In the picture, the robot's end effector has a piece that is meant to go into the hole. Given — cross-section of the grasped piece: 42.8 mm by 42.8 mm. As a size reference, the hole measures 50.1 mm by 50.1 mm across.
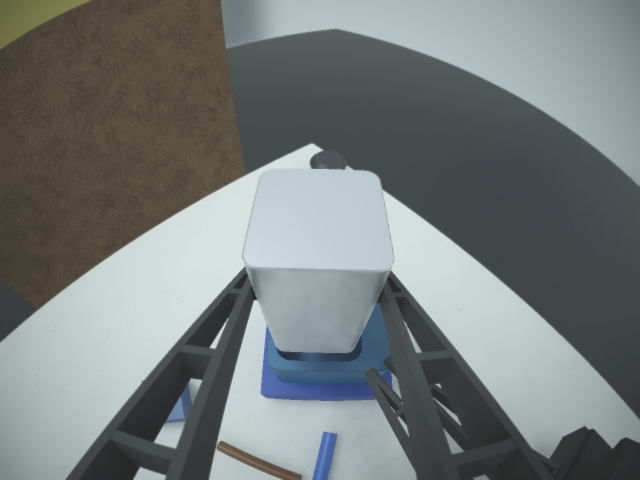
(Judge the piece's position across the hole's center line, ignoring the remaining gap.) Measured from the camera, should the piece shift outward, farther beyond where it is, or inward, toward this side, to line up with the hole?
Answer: Outward

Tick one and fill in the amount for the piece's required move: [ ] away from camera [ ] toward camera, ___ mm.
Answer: Away from camera, 2.9 mm

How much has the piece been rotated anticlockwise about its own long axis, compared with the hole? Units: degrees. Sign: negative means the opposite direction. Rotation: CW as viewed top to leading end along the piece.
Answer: 0

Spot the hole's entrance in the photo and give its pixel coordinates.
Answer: [319, 321]

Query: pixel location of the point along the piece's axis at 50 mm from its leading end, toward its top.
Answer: [317, 267]

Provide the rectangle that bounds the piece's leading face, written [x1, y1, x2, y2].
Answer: [275, 281, 355, 352]

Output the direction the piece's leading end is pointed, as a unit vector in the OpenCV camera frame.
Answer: [-0.02, 0.61, 0.79]

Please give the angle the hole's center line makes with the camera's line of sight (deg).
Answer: 22°

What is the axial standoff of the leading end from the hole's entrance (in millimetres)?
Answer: 16.0 mm

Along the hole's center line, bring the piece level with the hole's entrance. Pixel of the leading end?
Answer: [315, 325]
